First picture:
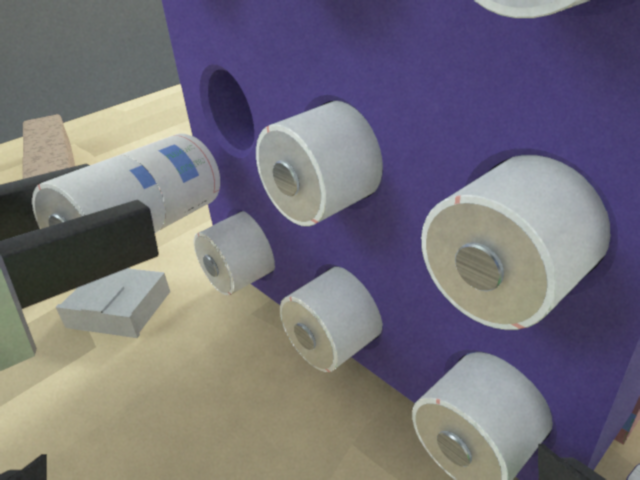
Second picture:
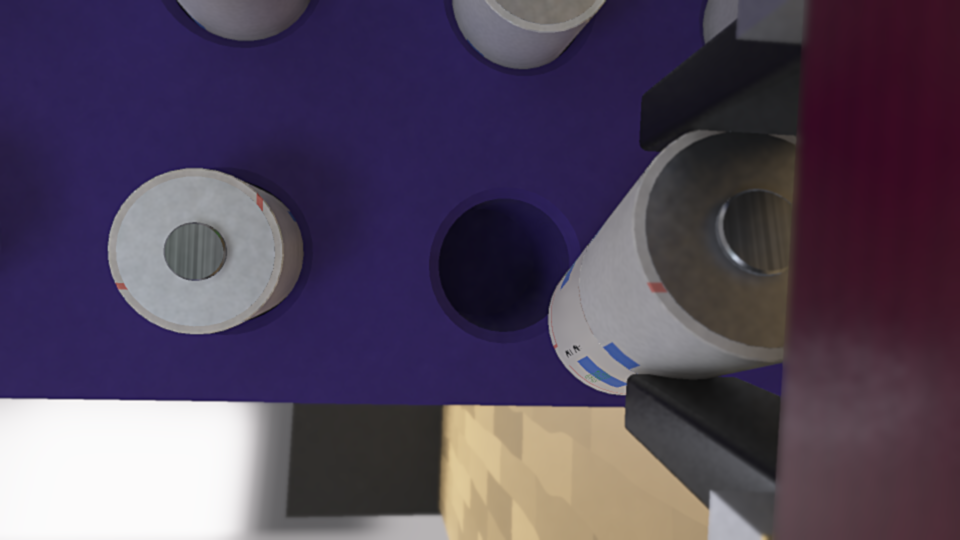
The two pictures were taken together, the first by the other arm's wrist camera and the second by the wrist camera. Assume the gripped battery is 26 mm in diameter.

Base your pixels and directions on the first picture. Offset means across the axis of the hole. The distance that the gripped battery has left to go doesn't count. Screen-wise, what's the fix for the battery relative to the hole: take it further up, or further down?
Take it further up on the screen.
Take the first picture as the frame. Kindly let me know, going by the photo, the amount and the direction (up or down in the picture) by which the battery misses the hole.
Down, 14 mm
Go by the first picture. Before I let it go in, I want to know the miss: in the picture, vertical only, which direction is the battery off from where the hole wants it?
Down
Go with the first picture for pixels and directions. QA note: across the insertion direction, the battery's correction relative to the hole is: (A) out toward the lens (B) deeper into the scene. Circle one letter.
A
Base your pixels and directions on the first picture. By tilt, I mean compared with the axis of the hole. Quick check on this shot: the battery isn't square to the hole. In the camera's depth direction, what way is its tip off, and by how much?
Away from the camera, 18°
